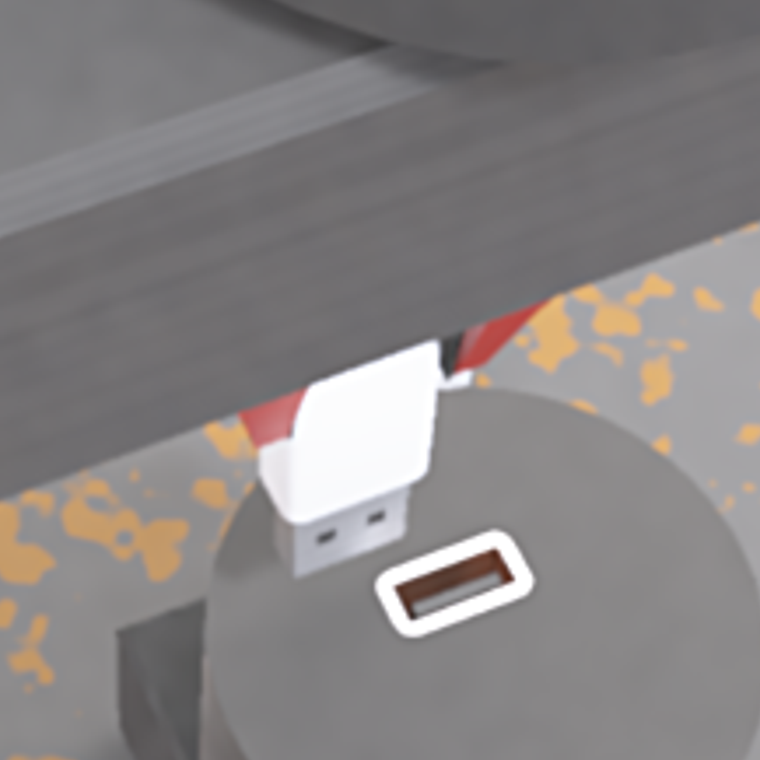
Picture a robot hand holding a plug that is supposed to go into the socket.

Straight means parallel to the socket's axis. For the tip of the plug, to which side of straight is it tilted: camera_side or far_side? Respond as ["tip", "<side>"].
["tip", "camera_side"]

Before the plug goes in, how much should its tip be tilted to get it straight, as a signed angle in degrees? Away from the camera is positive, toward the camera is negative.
+3°

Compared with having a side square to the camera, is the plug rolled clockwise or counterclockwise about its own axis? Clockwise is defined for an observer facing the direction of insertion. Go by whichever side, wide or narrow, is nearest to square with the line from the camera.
counterclockwise

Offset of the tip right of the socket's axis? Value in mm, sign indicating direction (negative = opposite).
-12.0

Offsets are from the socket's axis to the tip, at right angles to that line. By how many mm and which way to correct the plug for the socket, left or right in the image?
12.0 mm right

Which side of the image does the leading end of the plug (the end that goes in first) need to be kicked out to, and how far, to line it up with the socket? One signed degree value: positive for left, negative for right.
2°

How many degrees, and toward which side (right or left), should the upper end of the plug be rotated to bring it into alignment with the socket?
2° to the right
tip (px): (339, 540)
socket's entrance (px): (454, 583)
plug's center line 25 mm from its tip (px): (348, 392)
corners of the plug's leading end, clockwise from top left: (273, 544), (383, 502), (404, 537), (293, 580)
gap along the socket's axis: 8.4 mm
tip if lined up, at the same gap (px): (463, 544)
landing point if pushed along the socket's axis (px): (333, 580)
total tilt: 4 degrees
